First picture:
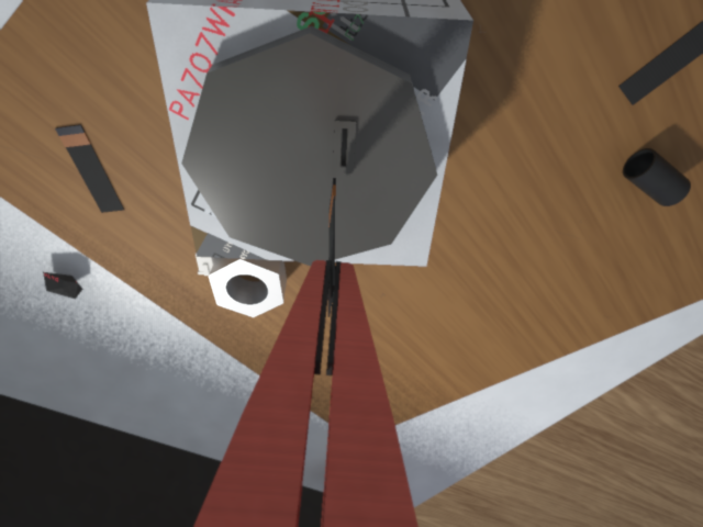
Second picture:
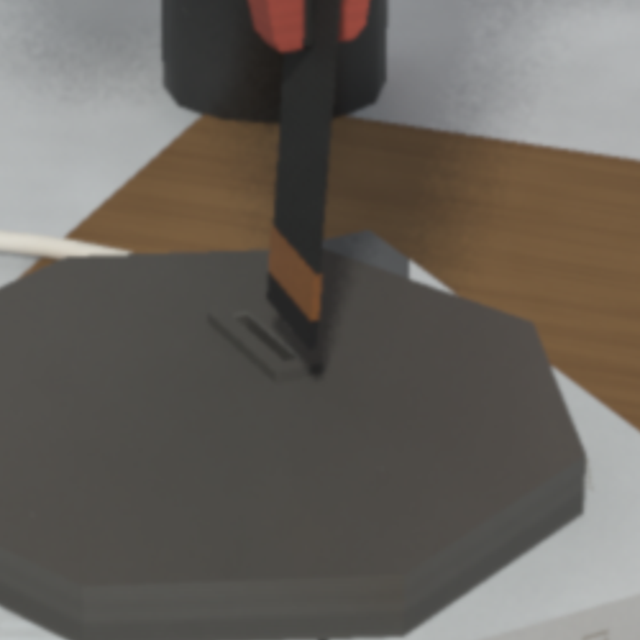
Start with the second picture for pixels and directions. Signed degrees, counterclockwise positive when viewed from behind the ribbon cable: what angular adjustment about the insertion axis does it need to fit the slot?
+5
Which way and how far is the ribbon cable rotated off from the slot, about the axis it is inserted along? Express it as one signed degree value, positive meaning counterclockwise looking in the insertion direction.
-5°
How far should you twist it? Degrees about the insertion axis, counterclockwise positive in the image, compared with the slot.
+5
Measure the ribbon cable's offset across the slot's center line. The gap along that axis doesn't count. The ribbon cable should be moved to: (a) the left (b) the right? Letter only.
a
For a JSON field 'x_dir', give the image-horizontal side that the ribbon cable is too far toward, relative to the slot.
right
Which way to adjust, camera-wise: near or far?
Far.
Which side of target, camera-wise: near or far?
Near.
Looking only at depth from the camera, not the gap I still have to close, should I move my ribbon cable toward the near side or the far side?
Toward the far side.
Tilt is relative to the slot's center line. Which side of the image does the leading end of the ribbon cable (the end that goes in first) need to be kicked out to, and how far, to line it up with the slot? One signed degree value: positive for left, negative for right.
-3°
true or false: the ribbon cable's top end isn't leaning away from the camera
true
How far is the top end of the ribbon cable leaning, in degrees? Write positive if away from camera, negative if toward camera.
-3°
